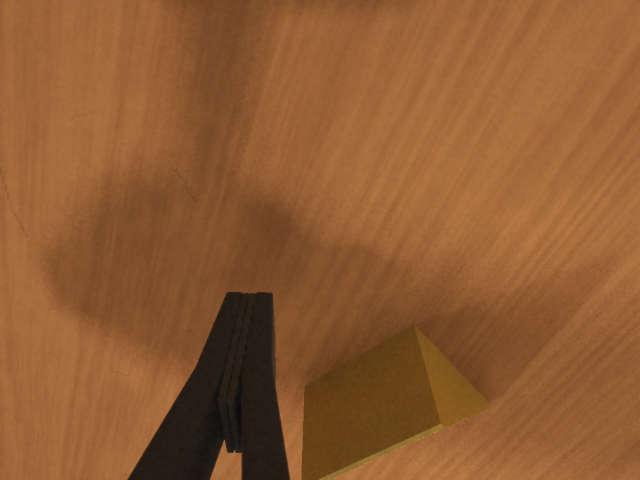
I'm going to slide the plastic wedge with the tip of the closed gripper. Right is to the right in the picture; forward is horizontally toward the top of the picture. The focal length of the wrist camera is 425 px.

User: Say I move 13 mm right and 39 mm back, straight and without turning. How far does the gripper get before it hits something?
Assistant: About 34 mm
